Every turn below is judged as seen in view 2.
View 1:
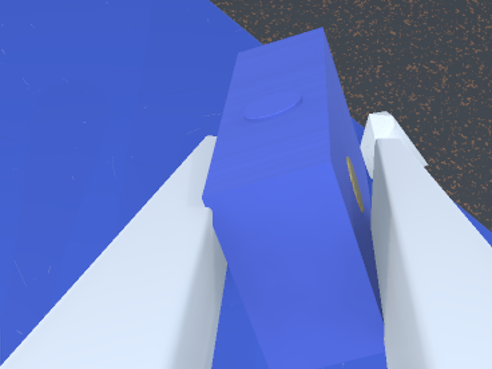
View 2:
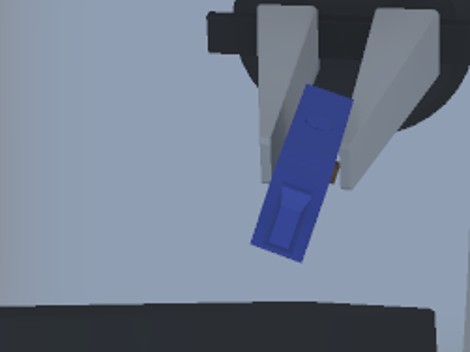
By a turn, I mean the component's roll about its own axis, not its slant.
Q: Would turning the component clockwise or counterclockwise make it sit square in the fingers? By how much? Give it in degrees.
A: counterclockwise, 18°

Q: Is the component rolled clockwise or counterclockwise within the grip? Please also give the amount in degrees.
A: clockwise, 18°

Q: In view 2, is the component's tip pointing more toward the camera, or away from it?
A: toward
